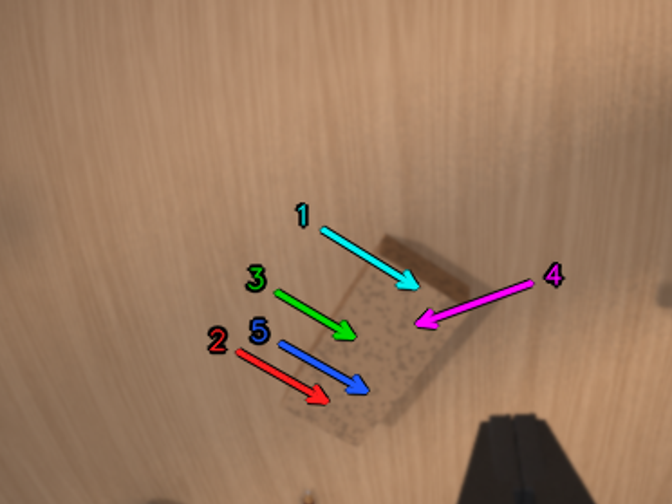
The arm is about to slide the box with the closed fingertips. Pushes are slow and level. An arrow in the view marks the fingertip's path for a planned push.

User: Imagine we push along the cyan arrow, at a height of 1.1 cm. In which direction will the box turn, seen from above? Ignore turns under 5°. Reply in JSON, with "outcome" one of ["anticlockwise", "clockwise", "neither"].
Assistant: {"outcome": "clockwise"}
